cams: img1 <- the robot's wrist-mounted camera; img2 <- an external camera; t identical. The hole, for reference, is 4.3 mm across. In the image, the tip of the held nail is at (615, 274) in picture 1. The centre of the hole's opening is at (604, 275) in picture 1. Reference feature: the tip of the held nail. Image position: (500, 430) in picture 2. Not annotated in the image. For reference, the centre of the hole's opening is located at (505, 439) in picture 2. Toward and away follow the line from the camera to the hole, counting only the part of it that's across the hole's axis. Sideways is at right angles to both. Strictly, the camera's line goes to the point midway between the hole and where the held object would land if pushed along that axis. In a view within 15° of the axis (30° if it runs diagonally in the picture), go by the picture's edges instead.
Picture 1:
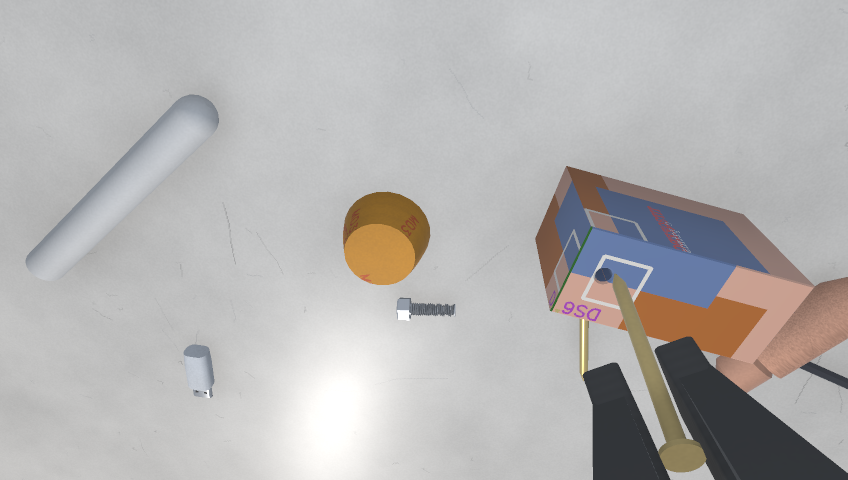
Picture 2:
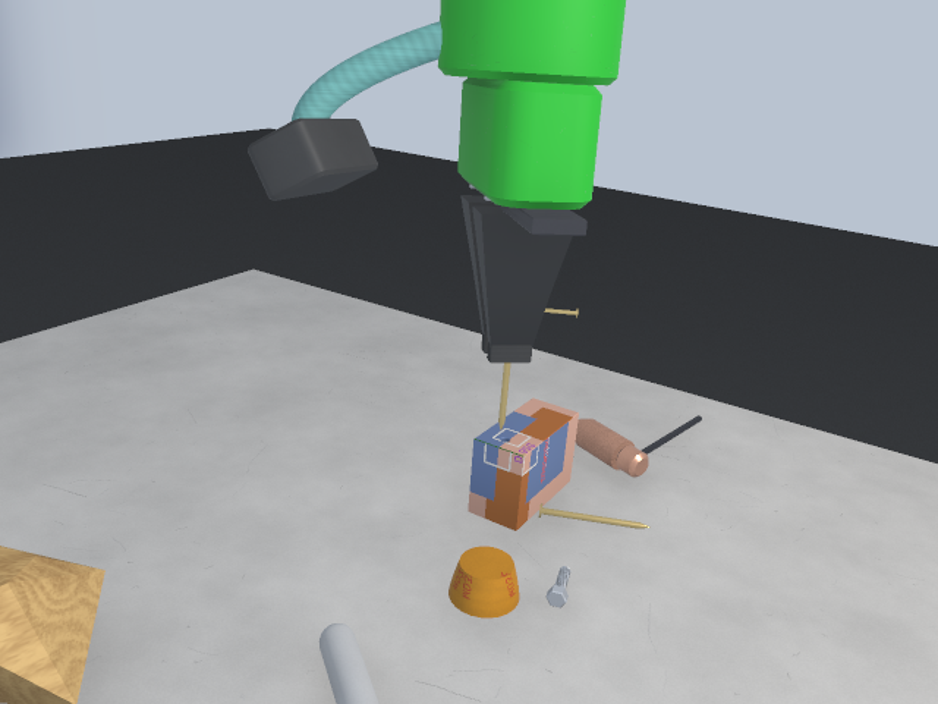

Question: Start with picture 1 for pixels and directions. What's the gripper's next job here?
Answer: Shift the held nail 2.6 mm to the left and 2.0 mm further from the camera. Then guide it straight in.

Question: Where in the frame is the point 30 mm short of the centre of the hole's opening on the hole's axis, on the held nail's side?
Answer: (634, 354)

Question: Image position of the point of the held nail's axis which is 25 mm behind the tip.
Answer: (639, 340)

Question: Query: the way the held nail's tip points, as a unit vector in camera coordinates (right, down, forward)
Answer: [0.12, -0.51, 0.85]

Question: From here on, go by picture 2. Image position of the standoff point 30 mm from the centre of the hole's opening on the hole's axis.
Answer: (510, 382)

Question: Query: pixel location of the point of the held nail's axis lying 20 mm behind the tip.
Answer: (504, 393)

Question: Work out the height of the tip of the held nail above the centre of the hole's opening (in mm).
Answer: 3.7

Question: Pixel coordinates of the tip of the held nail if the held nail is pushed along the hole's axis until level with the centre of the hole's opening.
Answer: (500, 436)

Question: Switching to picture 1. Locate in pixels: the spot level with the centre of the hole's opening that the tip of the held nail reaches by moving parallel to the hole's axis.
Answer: (611, 266)

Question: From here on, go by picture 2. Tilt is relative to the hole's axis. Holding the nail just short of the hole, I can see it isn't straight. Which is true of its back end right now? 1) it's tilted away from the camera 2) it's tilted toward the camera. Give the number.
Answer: 2

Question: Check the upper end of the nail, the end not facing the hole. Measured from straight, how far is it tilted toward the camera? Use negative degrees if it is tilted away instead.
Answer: 2°
